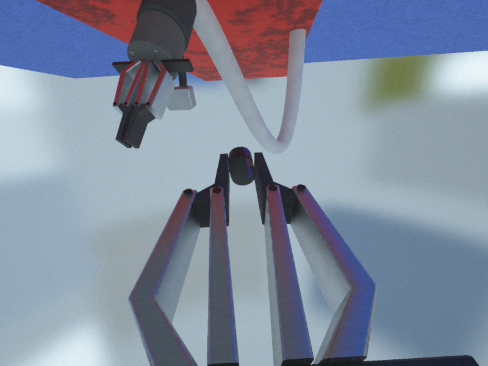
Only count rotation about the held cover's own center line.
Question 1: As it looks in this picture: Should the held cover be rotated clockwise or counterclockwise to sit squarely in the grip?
Clockwise
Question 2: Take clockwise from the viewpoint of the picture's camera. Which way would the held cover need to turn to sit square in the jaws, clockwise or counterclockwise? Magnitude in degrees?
Clockwise, 12°
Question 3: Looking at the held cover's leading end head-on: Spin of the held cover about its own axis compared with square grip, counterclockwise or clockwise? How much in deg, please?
Clockwise, 12°
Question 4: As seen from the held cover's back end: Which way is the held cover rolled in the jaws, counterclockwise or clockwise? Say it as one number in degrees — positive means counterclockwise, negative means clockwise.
12
